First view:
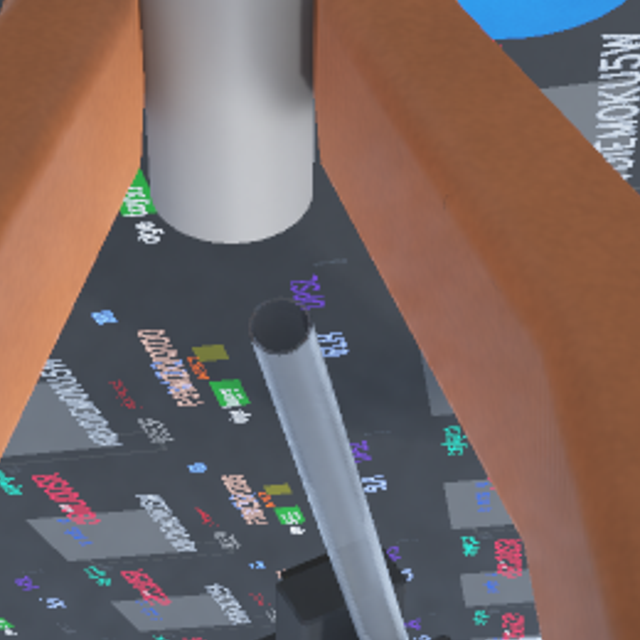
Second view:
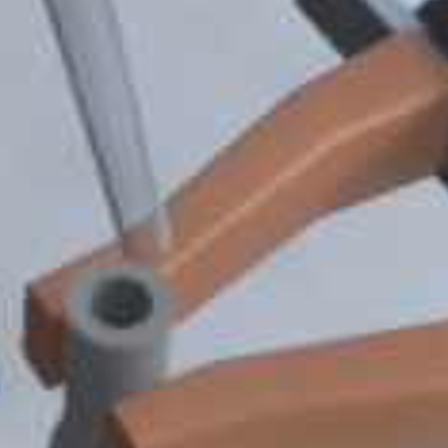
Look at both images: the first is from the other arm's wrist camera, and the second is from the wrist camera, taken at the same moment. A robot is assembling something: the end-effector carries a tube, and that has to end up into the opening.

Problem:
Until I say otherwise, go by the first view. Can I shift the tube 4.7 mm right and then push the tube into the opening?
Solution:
No. That move goes the wrong way. Tilt the tube's back end 9 degrees left and 16 degrees towards the camera, pivoting on its tip. Shift the tube 4.7 mm left. Then guide it straight in.
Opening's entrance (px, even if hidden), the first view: [231, 187]
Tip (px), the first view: [280, 325]
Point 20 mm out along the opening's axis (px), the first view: [234, 332]
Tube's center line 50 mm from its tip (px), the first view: [343, 516]
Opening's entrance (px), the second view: [120, 302]
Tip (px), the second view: [145, 243]
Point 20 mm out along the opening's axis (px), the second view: [127, 214]
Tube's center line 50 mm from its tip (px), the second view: [96, 66]
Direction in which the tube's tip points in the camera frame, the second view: [0.19, 0.29, 0.94]
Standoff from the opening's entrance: 18.8 mm
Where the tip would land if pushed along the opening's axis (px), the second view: [138, 325]
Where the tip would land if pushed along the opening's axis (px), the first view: [279, 188]

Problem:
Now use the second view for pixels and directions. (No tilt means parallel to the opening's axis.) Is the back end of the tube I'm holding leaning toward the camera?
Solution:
Yes.

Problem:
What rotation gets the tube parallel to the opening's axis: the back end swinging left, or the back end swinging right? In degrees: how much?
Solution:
Right, 8 degrees
